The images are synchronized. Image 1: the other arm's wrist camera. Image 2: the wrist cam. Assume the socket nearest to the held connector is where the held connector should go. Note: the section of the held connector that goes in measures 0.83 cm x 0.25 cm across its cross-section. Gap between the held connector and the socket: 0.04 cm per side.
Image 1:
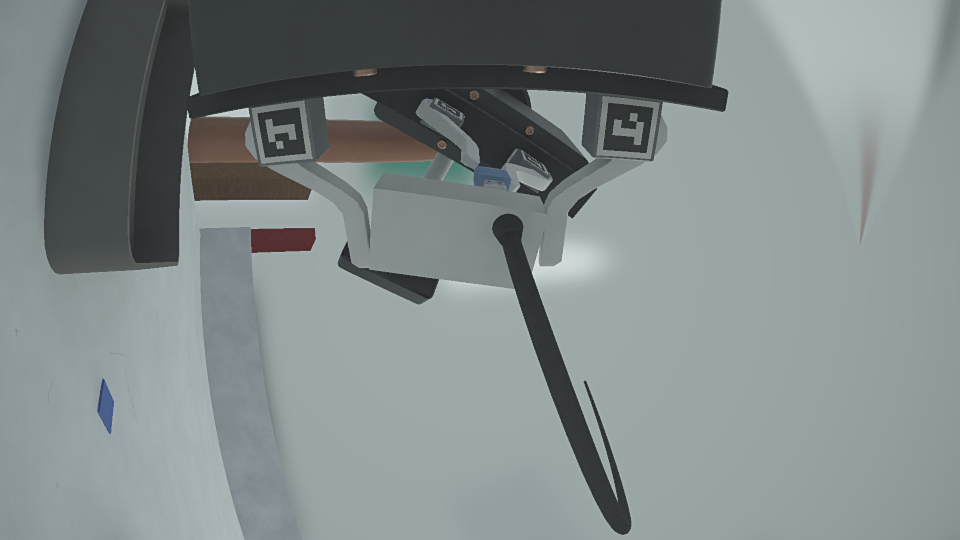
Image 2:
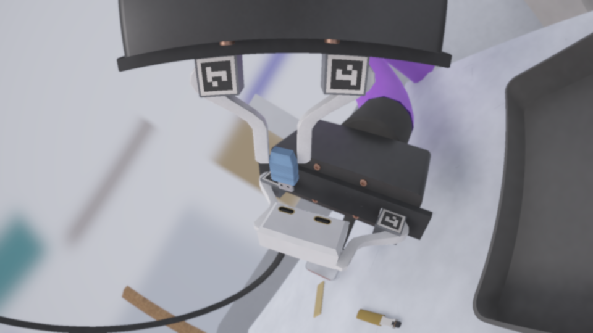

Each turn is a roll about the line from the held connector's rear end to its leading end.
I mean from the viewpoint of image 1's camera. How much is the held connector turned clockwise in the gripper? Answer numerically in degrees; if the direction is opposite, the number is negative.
-24
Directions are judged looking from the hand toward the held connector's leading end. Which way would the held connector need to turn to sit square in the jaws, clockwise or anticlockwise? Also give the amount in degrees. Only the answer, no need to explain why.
24° anticlockwise
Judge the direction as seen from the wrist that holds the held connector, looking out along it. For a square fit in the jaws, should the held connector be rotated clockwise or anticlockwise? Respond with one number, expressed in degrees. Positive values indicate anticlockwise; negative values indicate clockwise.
24
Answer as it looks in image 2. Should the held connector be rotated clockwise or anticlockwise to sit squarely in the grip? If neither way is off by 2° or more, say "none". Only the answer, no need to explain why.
anticlockwise
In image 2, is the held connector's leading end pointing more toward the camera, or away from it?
away
